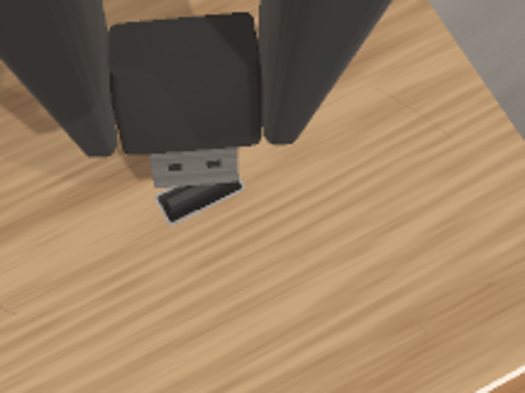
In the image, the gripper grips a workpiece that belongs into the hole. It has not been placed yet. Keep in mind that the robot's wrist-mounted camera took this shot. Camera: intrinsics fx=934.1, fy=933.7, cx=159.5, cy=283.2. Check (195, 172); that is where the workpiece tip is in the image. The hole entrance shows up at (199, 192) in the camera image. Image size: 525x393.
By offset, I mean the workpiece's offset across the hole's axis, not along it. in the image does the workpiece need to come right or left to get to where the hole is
right
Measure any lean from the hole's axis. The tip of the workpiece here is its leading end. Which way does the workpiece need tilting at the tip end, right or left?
Left
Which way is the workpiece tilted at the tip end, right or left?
Right
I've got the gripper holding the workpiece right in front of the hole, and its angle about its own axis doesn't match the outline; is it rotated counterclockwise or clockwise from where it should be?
It's rotated 25° clockwise from where it should be.
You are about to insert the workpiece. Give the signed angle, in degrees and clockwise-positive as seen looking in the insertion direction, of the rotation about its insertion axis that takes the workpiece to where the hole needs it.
-25°
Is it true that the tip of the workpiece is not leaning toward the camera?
No
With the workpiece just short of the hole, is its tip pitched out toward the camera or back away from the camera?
Out toward the camera
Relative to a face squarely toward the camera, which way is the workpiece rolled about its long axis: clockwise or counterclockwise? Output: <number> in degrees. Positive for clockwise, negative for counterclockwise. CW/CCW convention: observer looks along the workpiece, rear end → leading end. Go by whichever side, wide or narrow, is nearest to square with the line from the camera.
2
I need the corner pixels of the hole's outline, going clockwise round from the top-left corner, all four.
(156, 197), (227, 162), (243, 188), (171, 223)
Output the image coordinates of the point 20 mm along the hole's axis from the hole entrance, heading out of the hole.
(206, 134)
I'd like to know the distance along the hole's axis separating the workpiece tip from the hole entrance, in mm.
7.1 mm
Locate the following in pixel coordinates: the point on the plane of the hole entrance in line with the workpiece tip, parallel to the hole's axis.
(194, 190)
